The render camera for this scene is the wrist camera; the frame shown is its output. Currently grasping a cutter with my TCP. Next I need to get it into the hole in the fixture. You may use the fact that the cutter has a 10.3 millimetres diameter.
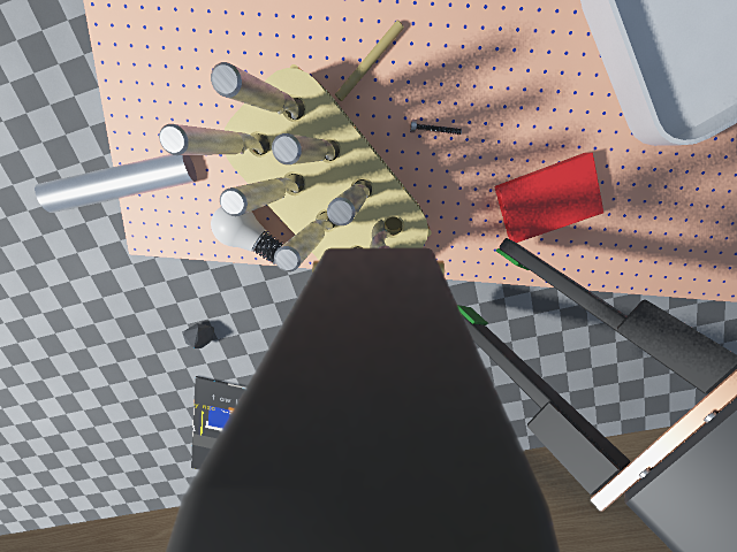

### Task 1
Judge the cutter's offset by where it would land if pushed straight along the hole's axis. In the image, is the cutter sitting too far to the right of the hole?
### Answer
No

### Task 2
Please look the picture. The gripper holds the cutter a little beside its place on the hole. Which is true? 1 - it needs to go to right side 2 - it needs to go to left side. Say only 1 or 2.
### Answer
1

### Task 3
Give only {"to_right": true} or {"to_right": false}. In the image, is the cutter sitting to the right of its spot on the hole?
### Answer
{"to_right": false}

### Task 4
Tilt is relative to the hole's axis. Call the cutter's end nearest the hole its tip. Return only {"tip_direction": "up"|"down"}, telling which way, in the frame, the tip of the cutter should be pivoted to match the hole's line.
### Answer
{"tip_direction": "down"}

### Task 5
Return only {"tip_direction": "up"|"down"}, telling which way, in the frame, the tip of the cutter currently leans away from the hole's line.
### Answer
{"tip_direction": "up"}

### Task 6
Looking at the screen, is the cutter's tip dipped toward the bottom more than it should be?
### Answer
No

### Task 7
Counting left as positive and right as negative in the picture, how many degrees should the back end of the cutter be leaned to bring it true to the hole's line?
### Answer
2°
